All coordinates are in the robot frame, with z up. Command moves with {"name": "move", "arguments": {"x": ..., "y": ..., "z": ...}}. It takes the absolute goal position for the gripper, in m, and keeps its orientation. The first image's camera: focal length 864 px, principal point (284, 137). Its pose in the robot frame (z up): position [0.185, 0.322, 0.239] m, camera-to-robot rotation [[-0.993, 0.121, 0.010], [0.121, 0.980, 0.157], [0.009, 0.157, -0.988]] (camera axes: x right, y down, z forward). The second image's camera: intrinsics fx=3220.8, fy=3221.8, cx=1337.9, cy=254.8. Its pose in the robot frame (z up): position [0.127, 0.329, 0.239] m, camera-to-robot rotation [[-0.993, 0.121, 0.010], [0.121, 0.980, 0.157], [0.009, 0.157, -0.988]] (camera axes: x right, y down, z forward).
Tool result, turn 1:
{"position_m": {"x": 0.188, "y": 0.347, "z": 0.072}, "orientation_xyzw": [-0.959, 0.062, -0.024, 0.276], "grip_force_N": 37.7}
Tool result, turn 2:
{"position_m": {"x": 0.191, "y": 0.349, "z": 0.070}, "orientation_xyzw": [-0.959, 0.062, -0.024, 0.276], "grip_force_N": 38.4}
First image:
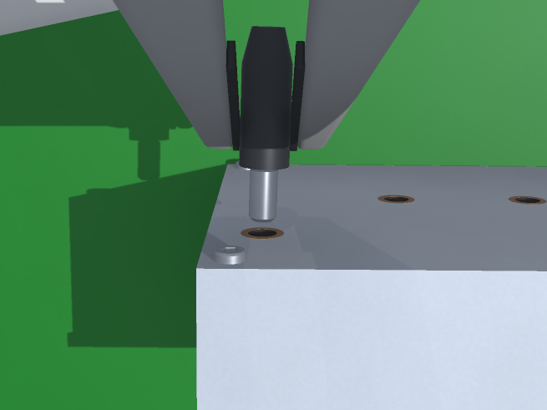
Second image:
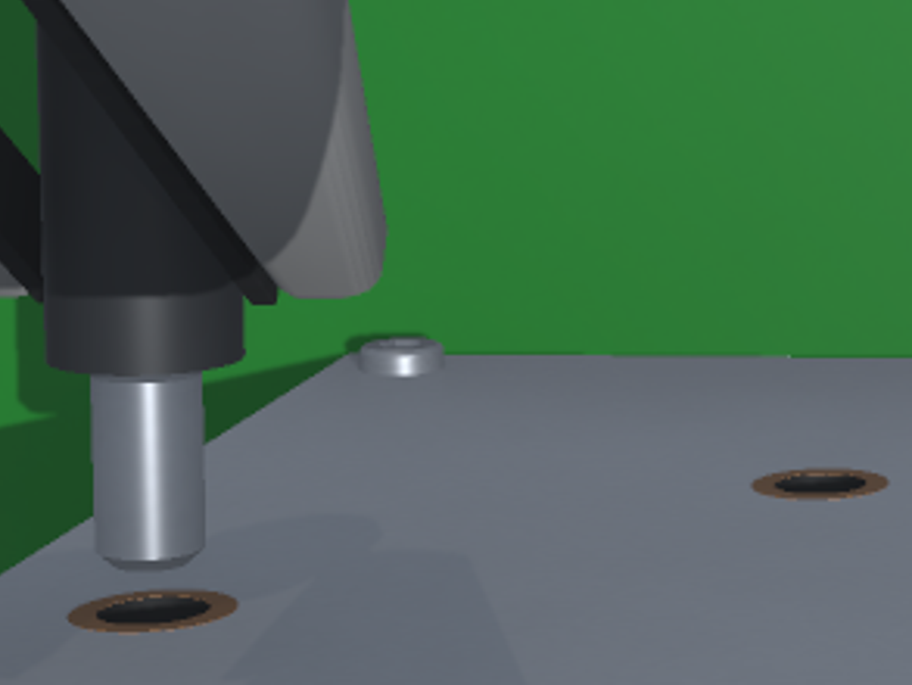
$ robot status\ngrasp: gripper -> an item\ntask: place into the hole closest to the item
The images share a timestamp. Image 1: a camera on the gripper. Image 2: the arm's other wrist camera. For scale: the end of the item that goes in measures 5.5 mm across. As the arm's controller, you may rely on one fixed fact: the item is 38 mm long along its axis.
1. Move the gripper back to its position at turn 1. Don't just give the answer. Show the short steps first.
Now at {"x": 0.191, "y": 0.349, "z": 0.070}
Move by {"x": -0.003, "y": -0.002, "z": 0.002}
x: 0.191 - 0.003 = 0.188
y: 0.349 - 0.002 = 0.347
z: 0.070 + 0.002 = 0.072
Answer: {"name": "move", "arguments": {"x": 0.188, "y": 0.347, "z": 0.072}}
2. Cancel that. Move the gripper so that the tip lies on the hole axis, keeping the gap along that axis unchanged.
{"name": "move", "arguments": {"x": 0.191, "y": 0.349, "z": 0.070}}
